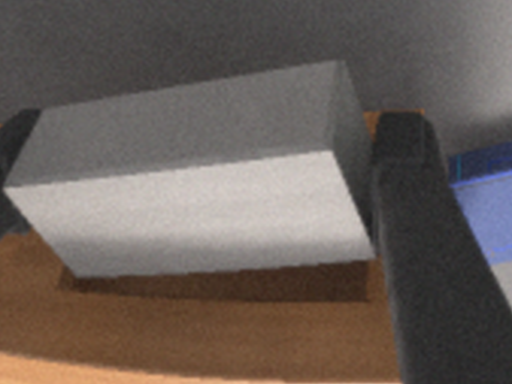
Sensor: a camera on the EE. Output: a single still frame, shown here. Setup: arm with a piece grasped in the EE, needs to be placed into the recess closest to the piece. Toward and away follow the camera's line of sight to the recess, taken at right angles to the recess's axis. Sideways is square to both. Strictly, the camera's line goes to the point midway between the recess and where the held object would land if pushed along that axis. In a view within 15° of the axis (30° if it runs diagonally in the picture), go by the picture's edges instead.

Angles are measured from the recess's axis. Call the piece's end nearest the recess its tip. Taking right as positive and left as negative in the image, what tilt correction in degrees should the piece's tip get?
-7°

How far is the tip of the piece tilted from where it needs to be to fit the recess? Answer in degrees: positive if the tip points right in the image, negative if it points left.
+7°

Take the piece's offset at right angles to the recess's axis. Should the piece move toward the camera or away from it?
away

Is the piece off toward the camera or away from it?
toward

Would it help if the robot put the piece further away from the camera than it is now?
Yes

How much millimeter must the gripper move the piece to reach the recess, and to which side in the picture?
3 mm to the left

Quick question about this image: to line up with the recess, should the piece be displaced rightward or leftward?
It should be displaced leftward.

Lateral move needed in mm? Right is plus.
-3 mm
